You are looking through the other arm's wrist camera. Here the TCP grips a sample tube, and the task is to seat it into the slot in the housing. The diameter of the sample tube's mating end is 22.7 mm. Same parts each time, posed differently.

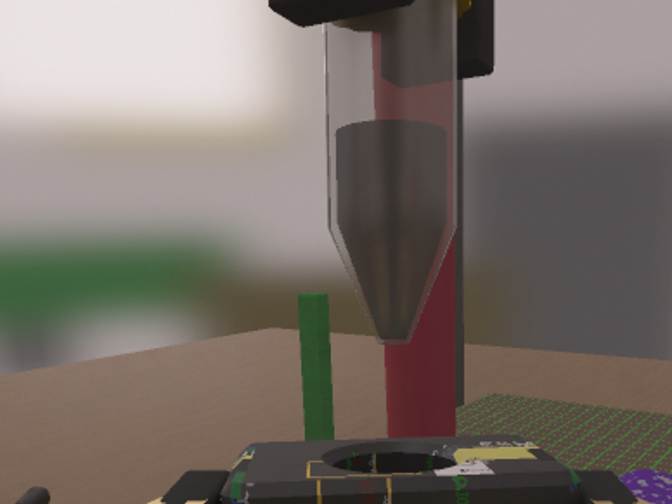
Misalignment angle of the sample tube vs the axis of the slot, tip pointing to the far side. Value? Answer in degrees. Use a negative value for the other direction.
0

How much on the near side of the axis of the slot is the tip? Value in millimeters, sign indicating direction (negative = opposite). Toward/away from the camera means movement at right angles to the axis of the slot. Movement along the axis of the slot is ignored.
0

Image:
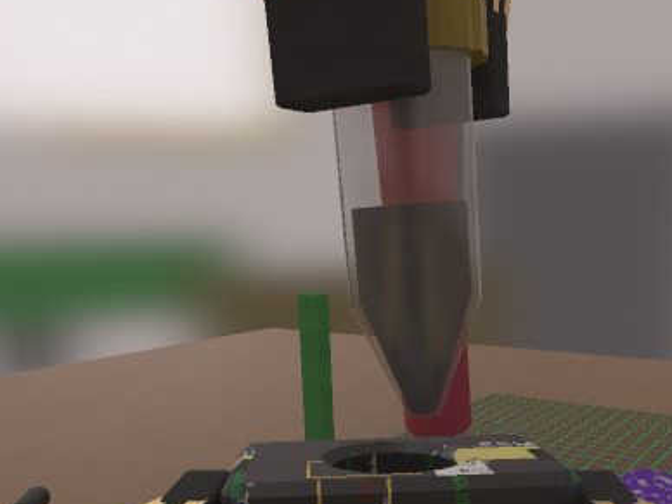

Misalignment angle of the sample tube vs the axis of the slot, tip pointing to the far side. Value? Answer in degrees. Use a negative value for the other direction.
7

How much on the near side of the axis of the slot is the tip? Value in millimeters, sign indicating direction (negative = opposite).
2

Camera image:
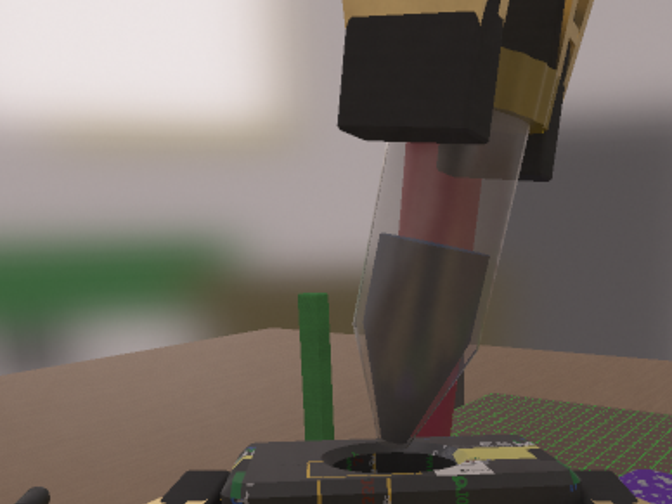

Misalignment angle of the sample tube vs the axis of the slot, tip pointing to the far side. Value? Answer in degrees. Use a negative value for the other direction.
7

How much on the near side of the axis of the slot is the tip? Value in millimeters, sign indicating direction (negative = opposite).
0
